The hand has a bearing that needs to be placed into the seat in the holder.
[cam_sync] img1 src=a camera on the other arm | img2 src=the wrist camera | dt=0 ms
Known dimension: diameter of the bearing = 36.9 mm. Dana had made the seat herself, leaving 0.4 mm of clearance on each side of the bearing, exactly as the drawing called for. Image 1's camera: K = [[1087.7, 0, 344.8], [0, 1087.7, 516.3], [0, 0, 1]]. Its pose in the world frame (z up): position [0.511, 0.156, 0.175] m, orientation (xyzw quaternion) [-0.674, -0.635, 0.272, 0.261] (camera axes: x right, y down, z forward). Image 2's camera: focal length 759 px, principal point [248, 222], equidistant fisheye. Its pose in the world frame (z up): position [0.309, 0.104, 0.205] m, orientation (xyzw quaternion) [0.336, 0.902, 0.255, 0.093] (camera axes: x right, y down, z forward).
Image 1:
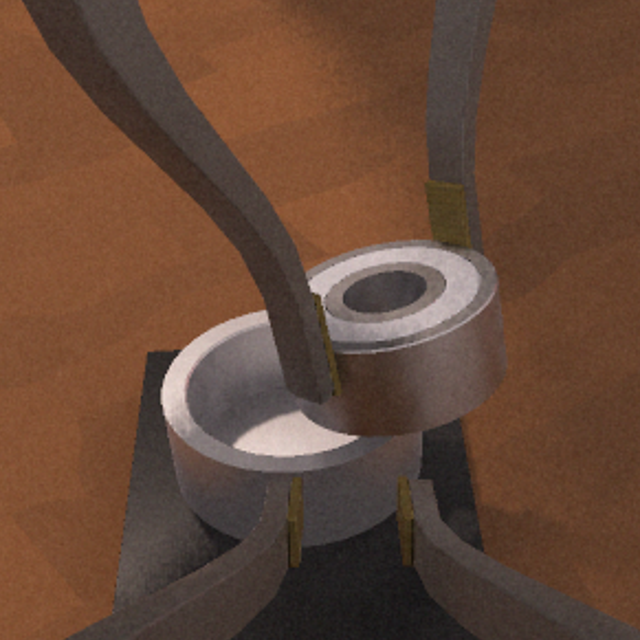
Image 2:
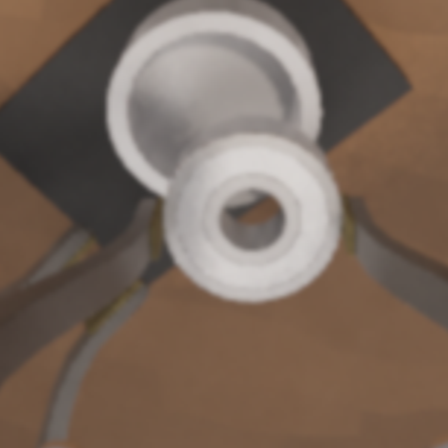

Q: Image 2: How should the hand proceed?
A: Swing the bearing's rear end 11° farther from the camera, pivoting on its leading end. Shift the bearing 9.1 mm left and 17.2 mm closer to the camera. Then slide it straight in.

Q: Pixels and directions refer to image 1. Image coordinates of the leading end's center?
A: [399, 373]

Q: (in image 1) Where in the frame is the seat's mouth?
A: [292, 382]

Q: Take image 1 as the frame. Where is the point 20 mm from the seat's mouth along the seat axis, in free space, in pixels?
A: [283, 287]

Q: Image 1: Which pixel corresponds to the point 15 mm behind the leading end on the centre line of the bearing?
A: [385, 296]

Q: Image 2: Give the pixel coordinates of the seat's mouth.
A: [213, 115]

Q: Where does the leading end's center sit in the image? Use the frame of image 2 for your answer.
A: [252, 195]

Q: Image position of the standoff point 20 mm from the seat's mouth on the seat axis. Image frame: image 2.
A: [209, 156]

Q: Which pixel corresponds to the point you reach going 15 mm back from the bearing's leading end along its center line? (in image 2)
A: [252, 219]

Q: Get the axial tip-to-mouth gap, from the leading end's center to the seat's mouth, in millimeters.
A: 4.6 mm

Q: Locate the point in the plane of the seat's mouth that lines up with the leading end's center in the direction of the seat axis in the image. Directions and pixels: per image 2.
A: [251, 185]

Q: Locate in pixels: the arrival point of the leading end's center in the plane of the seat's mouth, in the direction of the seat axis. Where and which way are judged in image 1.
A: [399, 394]

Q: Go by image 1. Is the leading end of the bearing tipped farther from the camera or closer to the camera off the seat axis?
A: closer

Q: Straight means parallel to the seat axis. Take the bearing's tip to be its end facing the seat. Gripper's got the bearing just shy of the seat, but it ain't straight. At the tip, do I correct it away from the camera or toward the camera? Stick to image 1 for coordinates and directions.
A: Away
